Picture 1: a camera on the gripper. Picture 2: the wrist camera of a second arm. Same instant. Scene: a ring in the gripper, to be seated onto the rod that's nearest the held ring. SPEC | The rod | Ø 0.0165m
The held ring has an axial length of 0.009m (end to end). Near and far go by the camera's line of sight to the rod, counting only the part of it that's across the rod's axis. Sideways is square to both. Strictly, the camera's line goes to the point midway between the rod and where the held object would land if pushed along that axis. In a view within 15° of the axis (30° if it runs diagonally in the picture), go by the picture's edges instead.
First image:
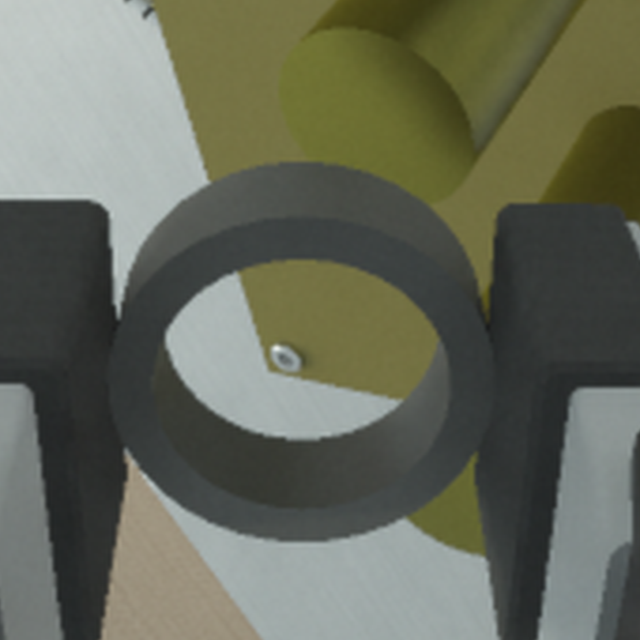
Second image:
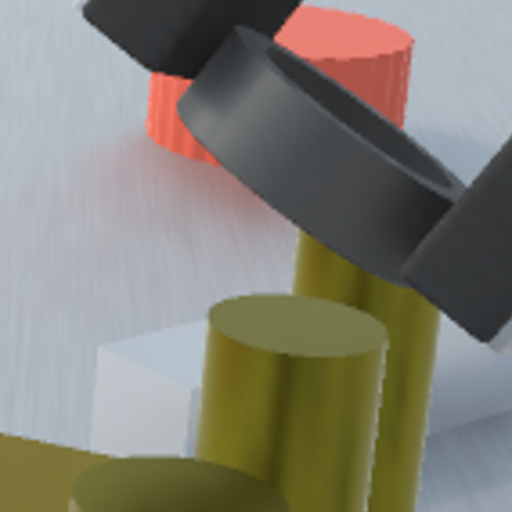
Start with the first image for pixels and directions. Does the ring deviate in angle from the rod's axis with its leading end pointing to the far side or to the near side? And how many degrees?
28.1° to the far side

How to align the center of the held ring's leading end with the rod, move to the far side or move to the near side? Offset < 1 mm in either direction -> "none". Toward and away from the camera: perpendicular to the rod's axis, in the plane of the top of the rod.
near side

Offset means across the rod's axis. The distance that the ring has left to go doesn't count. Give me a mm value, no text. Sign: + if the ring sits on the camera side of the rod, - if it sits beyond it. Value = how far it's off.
-6.1

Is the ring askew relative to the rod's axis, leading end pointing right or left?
left

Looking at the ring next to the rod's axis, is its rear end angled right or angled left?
right

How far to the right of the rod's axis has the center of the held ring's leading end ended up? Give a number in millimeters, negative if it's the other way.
+4.8
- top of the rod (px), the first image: (373, 121)
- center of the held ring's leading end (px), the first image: (302, 325)
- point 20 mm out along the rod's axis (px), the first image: (243, 289)
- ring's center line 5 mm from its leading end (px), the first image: (301, 361)
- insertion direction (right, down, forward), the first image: [0.47, -0.66, 0.59]
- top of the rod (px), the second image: (297, 324)
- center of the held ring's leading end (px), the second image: (294, 194)
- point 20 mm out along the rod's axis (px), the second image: (319, 118)
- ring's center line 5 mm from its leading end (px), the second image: (330, 149)
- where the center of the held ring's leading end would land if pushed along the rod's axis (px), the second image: (277, 350)
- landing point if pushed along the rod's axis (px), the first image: (390, 201)

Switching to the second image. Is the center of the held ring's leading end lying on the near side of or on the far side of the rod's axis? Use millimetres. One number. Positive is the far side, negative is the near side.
-7.6

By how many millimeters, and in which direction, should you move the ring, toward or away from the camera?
7.6 mm away from the camera
